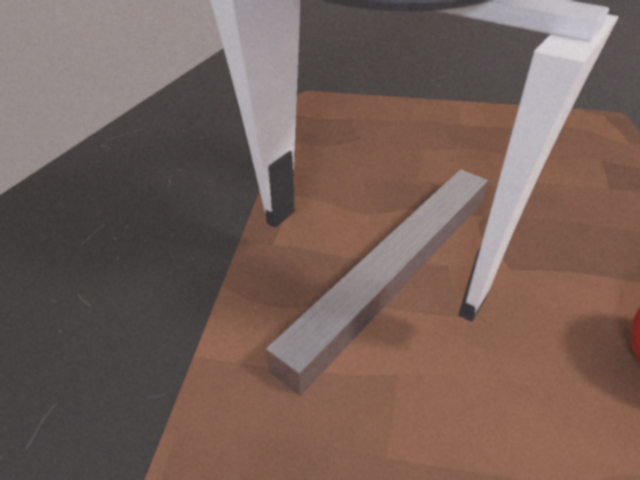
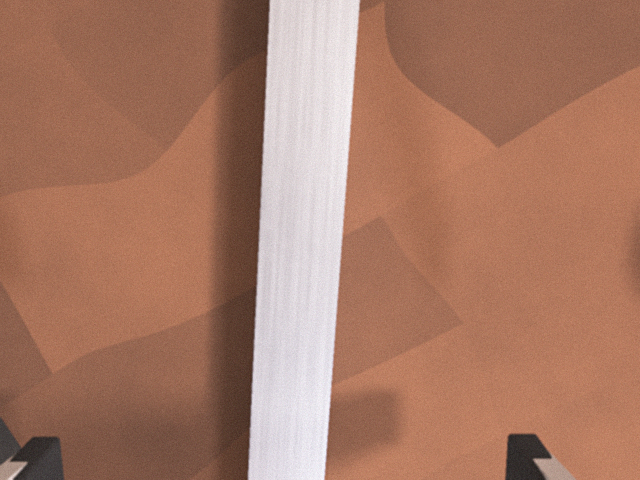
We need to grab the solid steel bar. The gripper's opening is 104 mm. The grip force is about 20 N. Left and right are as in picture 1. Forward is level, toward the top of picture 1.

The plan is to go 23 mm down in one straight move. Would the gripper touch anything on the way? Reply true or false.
false
